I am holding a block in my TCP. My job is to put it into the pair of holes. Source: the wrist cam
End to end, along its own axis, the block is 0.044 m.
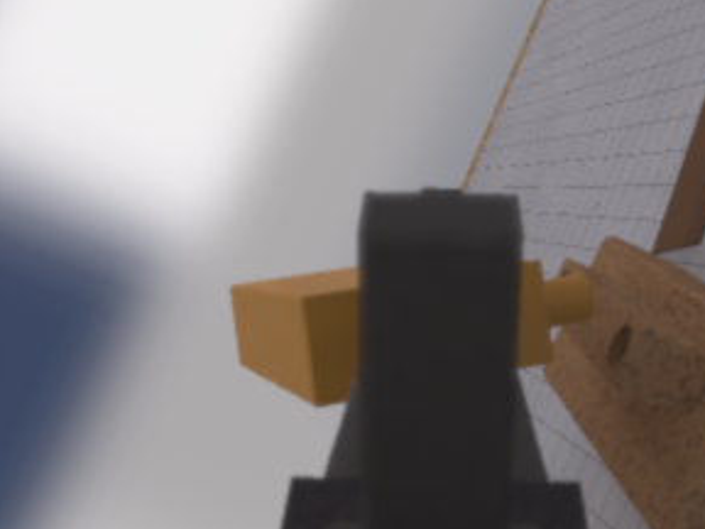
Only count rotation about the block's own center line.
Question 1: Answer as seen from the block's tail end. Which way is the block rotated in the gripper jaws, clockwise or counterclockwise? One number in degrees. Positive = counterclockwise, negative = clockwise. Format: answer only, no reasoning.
24

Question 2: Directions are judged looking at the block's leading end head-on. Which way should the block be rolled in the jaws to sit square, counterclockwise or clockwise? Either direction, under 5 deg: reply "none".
counterclockwise

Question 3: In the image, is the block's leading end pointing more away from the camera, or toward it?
away
